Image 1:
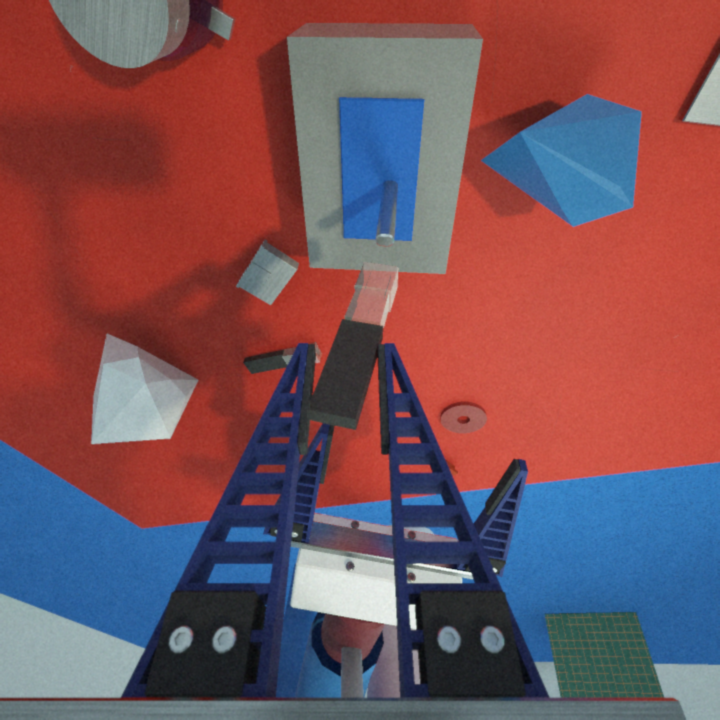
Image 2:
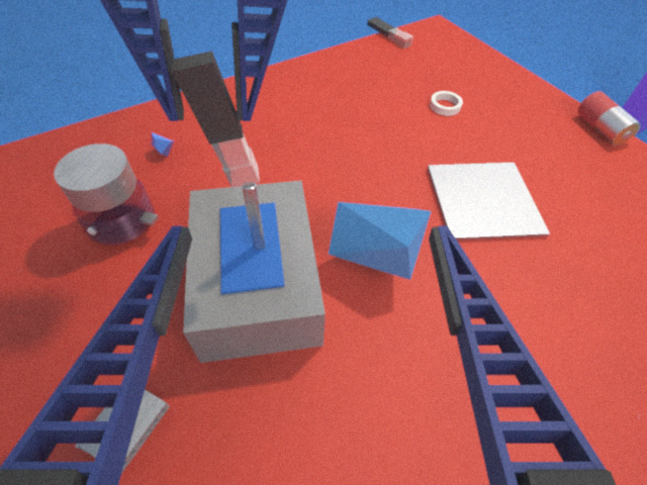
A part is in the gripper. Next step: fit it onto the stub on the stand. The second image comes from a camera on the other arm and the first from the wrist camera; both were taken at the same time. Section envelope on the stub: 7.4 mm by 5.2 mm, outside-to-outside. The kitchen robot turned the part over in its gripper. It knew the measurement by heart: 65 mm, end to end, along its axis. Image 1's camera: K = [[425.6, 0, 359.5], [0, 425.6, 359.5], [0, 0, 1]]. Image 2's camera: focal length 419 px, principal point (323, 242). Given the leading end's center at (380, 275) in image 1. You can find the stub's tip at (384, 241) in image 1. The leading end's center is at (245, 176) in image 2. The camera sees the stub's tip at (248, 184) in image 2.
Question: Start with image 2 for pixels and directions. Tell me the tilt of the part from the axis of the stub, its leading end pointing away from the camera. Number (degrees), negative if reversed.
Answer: +6.9
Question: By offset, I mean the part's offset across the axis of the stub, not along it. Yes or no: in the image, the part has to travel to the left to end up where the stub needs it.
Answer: No
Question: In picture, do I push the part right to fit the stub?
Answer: Yes
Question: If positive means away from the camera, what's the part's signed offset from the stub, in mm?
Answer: -7.3 mm
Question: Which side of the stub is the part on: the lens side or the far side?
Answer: the lens side
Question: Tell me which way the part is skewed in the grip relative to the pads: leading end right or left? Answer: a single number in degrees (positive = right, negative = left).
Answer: +14.3
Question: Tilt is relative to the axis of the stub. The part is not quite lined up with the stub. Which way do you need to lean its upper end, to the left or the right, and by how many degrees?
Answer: To the right, 9.6°
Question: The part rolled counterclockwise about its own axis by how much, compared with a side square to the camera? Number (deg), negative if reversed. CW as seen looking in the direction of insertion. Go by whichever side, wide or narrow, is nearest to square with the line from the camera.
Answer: -15.2
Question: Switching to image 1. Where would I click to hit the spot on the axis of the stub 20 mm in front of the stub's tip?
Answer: (381, 269)
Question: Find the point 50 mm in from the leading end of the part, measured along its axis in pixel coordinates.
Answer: (345, 379)
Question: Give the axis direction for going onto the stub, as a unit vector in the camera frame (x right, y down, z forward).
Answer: [0.09, -0.69, 0.71]
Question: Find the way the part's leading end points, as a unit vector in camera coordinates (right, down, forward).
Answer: [0.25, -0.76, 0.60]
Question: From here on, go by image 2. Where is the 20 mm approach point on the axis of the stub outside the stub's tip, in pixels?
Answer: (243, 154)
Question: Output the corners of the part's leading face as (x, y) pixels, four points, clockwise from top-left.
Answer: (230, 170), (257, 165), (259, 183), (232, 188)
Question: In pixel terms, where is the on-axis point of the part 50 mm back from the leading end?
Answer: (207, 94)
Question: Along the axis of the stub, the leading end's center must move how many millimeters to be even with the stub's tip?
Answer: 12.6 mm
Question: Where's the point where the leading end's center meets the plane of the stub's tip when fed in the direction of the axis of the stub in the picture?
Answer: (248, 195)
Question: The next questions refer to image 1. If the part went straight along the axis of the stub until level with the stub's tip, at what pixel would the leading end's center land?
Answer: (382, 257)
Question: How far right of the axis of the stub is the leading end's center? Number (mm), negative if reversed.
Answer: -0.1
